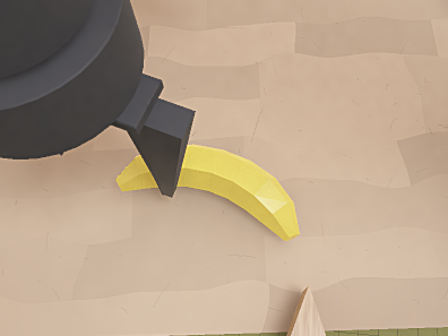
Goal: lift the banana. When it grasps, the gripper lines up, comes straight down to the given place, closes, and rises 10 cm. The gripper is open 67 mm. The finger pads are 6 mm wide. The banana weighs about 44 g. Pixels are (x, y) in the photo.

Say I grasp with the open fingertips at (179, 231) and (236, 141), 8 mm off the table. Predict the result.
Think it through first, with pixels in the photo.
Way in: clear.
The fingers overlap it by 16 mm from their tips.
Width at the pads: 29 mm
Once gripped, the pads press on it about 10° from head-on.
Weight: about 44 g
Center of mass: (212, 178), 6 mm horizontally from the middle of where it's gripped
The pads can hold that.
Answer: It's held firmly, and lifts cleanly.
